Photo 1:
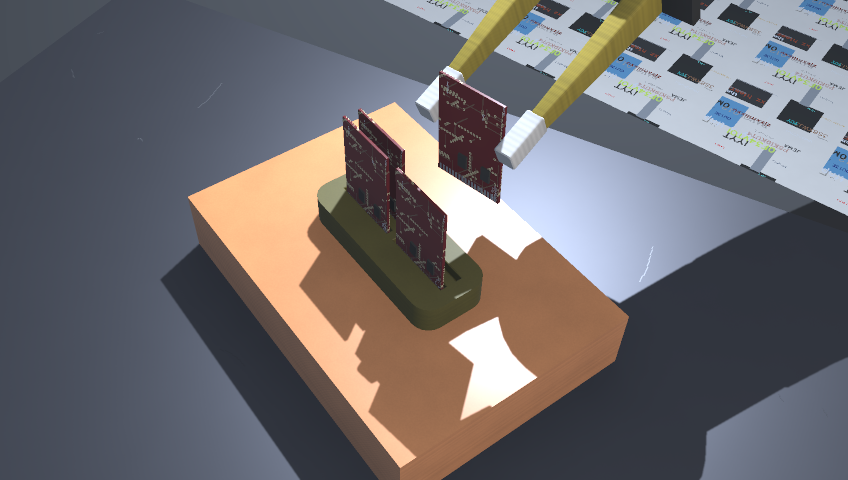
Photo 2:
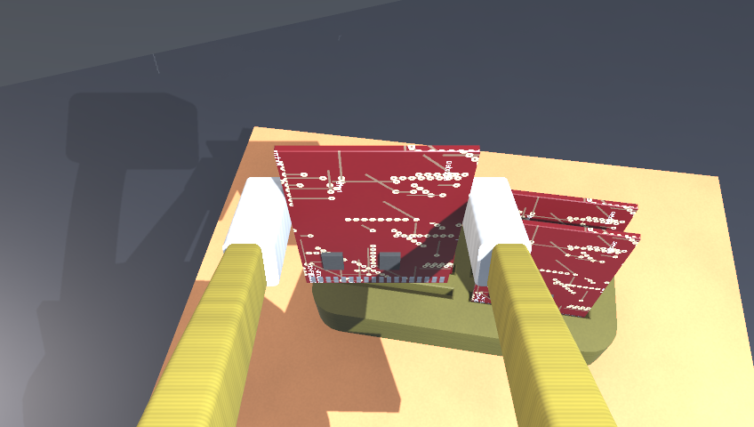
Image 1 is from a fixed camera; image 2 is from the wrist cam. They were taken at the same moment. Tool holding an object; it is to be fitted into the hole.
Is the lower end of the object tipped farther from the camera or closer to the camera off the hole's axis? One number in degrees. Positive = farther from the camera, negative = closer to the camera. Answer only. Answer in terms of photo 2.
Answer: 1
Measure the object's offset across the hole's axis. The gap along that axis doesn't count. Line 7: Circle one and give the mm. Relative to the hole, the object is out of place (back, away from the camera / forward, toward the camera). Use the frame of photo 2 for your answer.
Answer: Forward, toward the camera, 17 mm
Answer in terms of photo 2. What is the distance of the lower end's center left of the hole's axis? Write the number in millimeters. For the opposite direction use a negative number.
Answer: 5
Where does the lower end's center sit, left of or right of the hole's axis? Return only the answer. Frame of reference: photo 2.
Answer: Left
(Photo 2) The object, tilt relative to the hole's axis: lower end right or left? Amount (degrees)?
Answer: Left, 2°
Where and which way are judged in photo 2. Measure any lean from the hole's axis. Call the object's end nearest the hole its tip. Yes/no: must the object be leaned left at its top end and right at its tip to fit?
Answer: yes
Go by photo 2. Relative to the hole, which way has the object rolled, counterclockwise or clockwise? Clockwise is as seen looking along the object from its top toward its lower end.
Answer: Counterclockwise
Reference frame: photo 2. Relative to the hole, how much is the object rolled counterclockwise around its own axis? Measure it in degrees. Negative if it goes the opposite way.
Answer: 10
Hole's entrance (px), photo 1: (434,254)
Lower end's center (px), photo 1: (468,184)
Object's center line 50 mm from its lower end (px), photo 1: (471,100)
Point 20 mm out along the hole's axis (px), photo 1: (435,227)
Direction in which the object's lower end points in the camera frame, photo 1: [0.01, 0.69, 0.73]
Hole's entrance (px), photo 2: (395,285)
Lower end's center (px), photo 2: (377,280)
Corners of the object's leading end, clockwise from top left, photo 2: (307,277), (446,277), (447,283), (306,283)
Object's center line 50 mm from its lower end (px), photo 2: (377,168)
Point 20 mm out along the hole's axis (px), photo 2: (394,258)
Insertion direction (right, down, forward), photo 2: [0.04, 0.54, 0.84]
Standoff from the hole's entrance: 40 mm
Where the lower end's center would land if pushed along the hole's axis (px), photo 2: (382,333)
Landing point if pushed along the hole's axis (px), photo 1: (463,240)
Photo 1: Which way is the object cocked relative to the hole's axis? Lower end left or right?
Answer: Right
